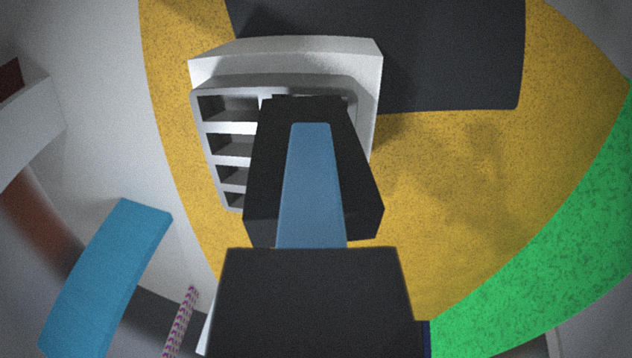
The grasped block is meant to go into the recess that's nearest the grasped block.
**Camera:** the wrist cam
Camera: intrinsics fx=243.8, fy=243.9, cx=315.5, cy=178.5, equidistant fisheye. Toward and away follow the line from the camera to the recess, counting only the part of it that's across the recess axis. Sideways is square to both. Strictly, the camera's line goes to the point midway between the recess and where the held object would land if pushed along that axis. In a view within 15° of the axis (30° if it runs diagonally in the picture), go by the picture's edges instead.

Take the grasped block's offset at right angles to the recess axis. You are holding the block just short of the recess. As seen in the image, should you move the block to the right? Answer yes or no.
Yes
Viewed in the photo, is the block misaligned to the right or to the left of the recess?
Left
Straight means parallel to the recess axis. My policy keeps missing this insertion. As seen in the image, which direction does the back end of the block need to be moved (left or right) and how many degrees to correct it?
Left, 14 degrees
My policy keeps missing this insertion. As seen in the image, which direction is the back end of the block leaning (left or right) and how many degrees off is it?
Right, 14 degrees
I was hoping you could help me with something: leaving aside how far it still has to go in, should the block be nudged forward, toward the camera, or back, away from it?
back
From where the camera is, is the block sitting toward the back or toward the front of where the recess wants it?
front
